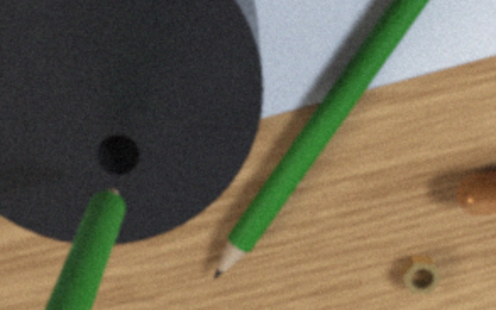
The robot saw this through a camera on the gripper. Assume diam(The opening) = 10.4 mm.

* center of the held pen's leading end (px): (114, 188)
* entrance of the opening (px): (118, 154)
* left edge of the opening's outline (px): (96, 150)
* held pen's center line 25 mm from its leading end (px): (99, 227)
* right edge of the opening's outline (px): (139, 159)
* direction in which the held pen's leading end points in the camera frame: [0.09, -0.33, 0.94]
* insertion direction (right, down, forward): [0.04, -0.40, 0.92]
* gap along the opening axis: 12 mm
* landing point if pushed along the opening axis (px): (118, 169)
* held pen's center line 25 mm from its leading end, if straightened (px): (105, 235)

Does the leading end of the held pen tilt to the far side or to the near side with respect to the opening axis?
far side

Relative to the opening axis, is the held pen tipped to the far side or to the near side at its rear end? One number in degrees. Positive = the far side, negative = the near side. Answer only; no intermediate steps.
-4

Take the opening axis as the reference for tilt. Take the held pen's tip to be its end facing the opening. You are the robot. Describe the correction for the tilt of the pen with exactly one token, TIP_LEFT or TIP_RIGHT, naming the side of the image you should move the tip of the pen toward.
TIP_LEFT

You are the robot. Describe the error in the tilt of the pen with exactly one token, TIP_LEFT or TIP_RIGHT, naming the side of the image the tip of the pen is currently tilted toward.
TIP_RIGHT

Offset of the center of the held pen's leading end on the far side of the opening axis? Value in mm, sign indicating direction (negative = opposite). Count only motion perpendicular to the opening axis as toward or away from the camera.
+4
